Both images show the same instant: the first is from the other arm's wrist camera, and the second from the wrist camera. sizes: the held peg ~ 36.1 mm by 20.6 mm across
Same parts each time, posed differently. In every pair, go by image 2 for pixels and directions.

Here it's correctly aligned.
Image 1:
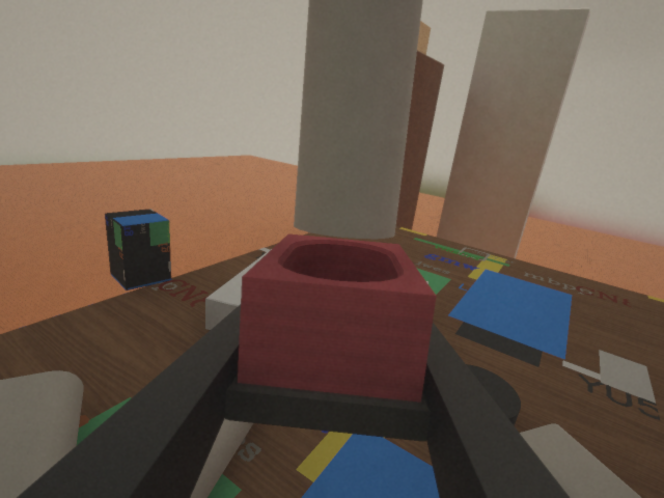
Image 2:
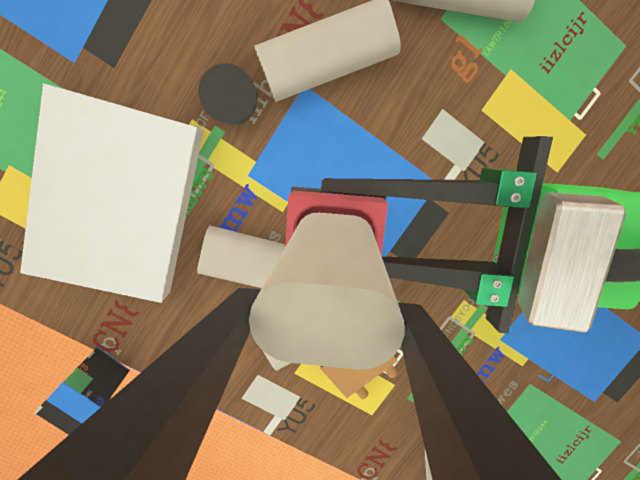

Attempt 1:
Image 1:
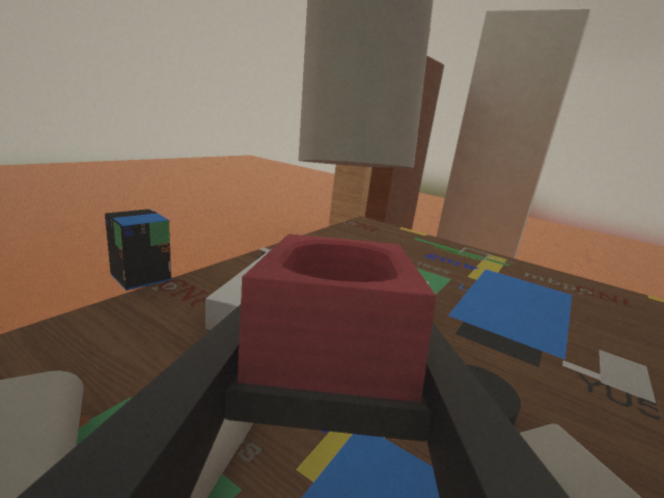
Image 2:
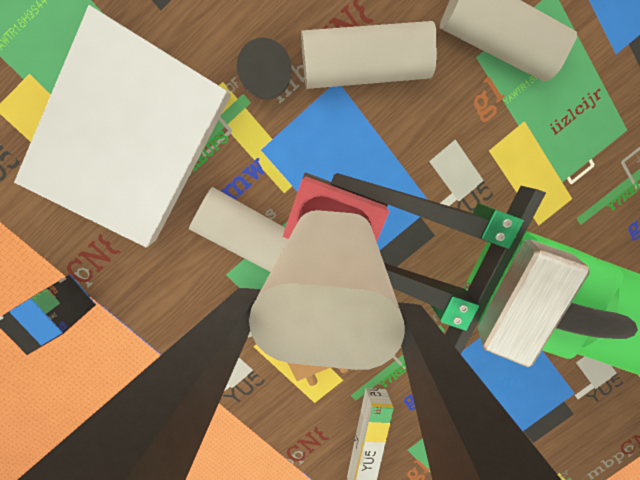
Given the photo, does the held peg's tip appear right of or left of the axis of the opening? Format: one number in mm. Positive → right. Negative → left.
0.0

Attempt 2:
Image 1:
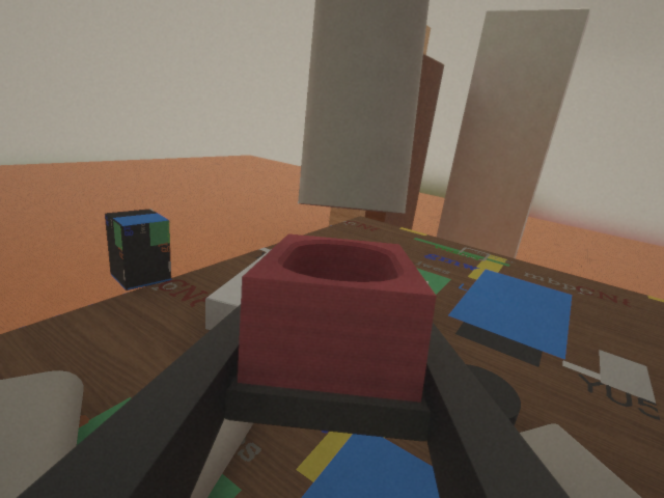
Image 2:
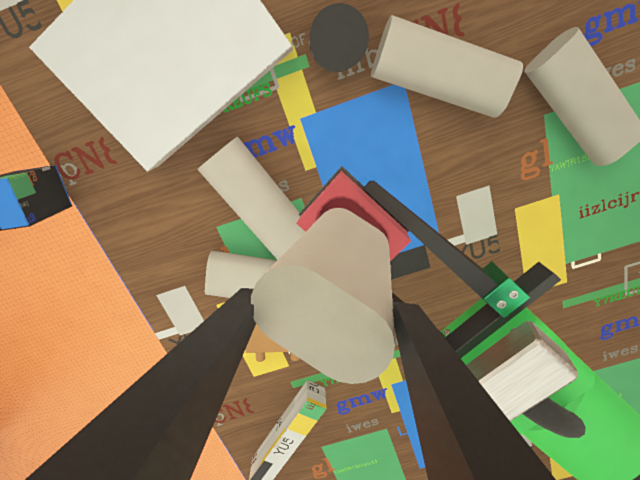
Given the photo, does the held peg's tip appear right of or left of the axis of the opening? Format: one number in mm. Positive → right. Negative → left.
0.0

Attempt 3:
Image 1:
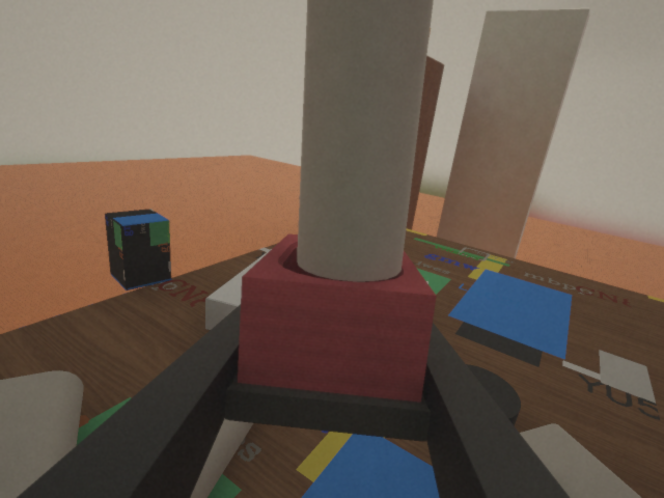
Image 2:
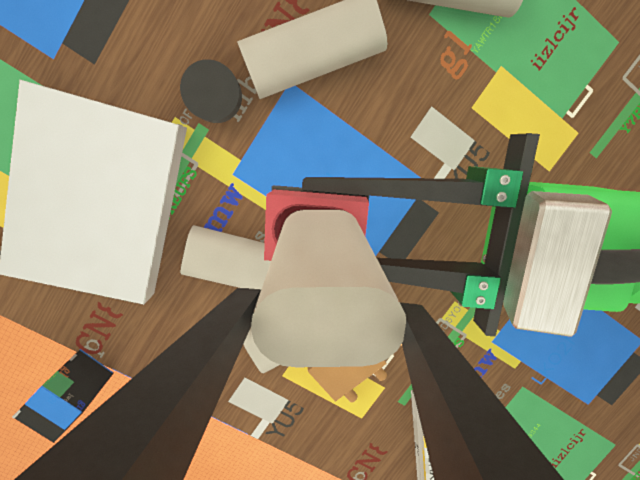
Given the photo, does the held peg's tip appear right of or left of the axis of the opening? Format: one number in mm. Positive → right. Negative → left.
3.0

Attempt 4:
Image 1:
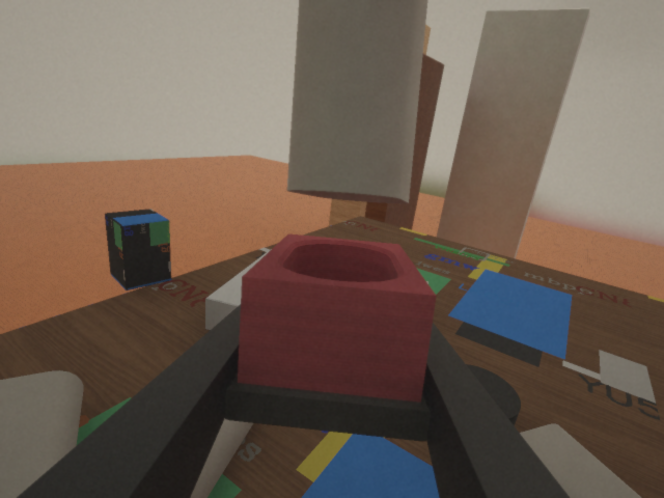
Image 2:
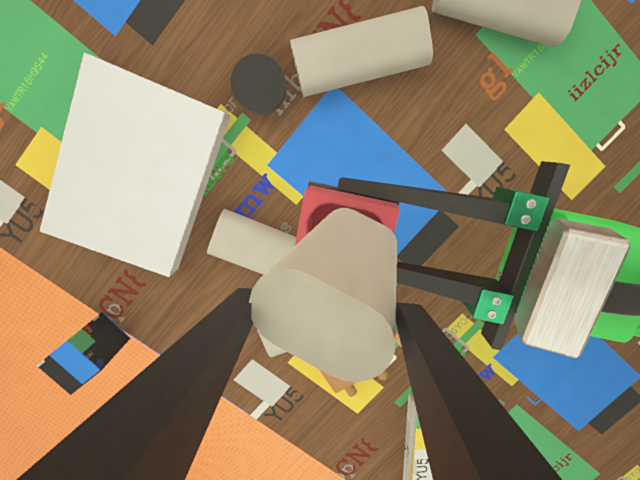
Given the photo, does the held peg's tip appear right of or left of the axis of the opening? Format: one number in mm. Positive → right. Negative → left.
7.2

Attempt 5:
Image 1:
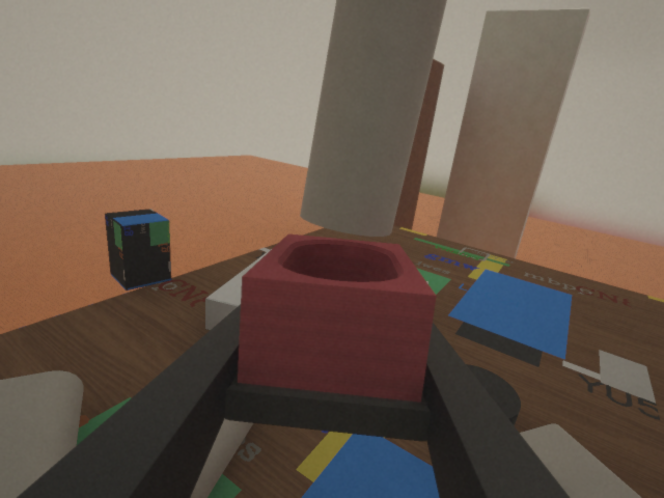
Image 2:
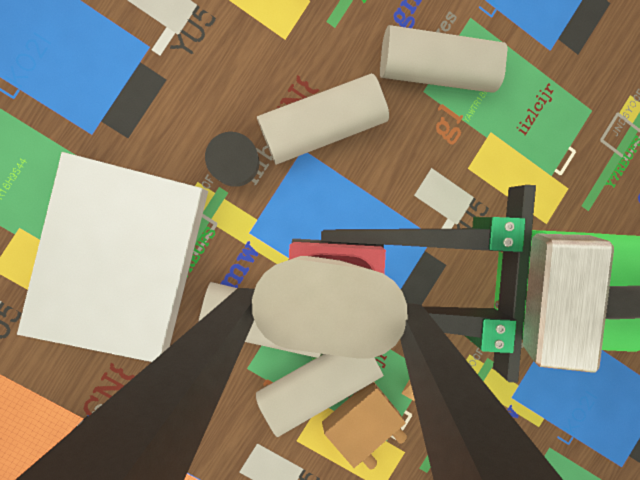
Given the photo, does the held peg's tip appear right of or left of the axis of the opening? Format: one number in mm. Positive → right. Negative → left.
-7.2
